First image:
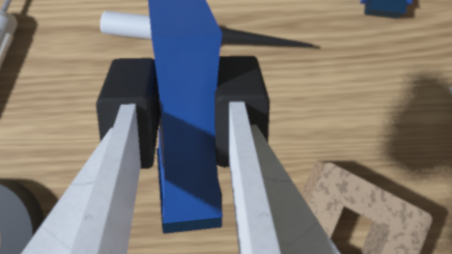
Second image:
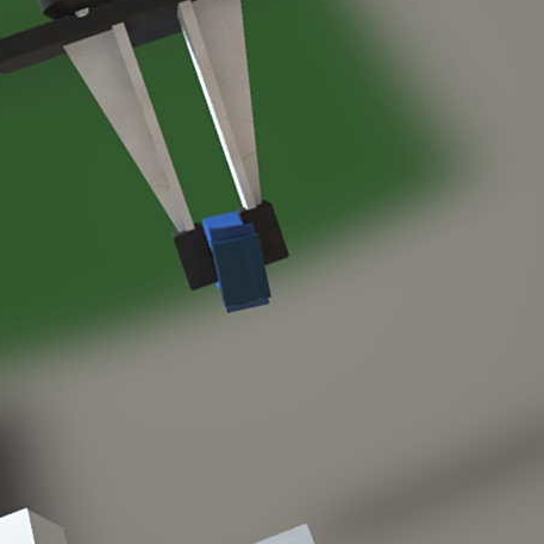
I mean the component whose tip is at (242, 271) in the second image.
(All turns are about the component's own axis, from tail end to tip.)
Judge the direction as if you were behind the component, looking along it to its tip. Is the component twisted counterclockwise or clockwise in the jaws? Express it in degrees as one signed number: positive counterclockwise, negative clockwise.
7
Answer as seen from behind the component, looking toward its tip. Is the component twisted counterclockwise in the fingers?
yes
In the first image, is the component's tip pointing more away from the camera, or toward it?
away
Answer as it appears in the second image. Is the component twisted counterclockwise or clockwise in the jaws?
clockwise
